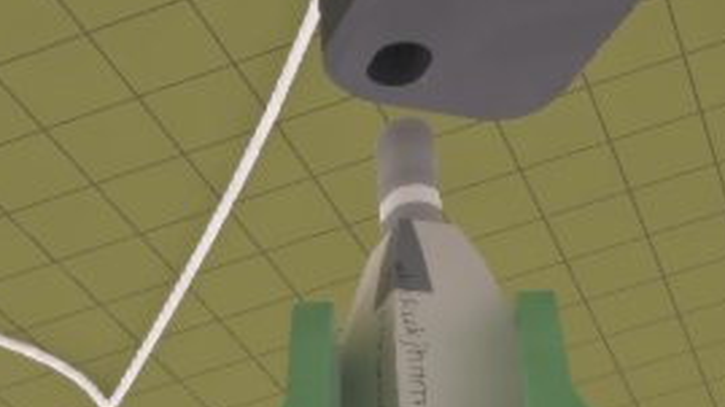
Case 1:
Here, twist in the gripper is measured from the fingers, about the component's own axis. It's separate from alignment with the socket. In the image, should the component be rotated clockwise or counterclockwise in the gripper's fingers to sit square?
counterclockwise
